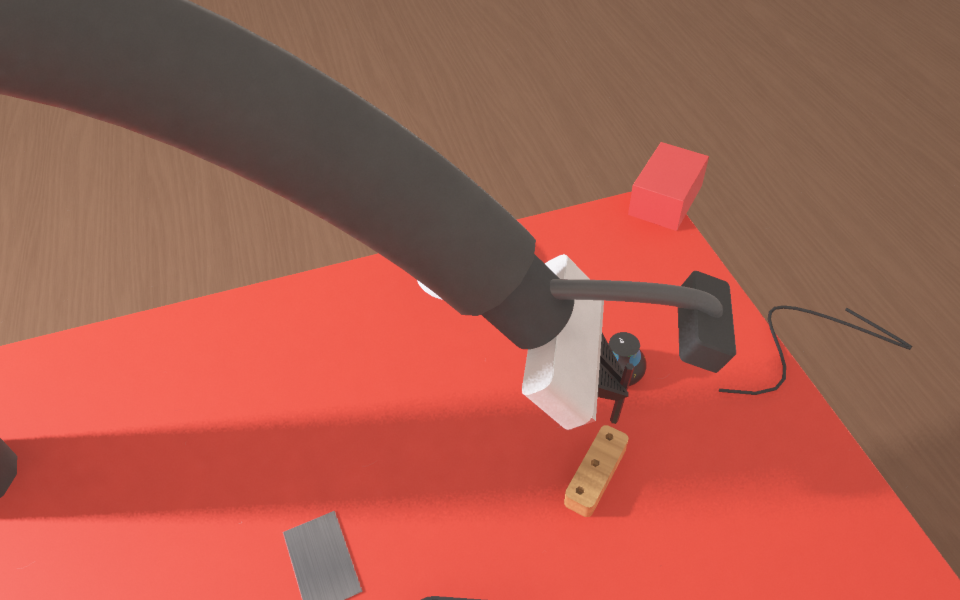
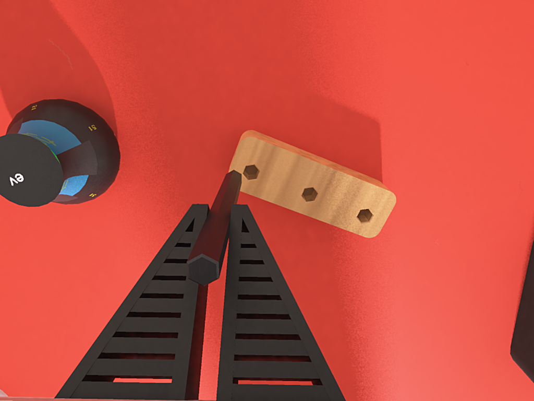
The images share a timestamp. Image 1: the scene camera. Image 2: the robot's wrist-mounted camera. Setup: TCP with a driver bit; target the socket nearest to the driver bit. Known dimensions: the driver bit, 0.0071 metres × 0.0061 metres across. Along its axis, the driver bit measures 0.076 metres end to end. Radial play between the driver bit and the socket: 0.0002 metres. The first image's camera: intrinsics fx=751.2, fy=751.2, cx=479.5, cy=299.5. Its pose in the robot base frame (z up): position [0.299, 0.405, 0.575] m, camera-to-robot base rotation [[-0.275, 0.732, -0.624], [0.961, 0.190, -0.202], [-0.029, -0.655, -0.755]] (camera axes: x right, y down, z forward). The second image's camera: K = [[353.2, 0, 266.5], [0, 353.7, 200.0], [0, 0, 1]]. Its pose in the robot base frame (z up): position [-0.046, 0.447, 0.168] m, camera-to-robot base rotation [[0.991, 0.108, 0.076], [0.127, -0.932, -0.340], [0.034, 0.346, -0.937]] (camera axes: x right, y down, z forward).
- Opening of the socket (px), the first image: (609,436)
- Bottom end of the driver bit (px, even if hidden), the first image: (613,420)
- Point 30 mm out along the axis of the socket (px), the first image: (613,417)
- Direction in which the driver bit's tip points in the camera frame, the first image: [-0.03, 0.67, 0.74]
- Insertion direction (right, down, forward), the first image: [0.03, 0.65, 0.76]
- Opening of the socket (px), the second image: (251,172)
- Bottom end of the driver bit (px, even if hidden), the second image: (234,178)
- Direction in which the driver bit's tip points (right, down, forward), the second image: [-0.01, -0.30, 0.96]
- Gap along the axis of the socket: 14.6 mm
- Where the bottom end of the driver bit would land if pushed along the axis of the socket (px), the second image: (235,168)
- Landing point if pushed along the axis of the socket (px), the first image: (612,430)
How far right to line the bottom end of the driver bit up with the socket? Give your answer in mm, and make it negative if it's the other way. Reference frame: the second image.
6.8
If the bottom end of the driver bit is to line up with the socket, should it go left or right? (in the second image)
Right
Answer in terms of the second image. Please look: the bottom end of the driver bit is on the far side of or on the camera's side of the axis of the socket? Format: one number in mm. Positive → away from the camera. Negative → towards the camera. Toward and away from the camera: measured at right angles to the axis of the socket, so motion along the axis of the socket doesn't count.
-1.1
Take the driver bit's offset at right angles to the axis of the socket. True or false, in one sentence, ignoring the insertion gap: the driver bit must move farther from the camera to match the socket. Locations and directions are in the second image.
True, it must move farther from the camera.
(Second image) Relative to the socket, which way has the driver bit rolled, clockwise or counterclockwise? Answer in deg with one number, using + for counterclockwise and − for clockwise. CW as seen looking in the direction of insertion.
22
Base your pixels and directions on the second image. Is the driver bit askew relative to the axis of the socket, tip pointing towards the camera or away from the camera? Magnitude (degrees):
3° away
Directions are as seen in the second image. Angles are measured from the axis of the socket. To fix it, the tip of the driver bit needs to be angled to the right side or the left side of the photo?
It needs to be angled to the left side.
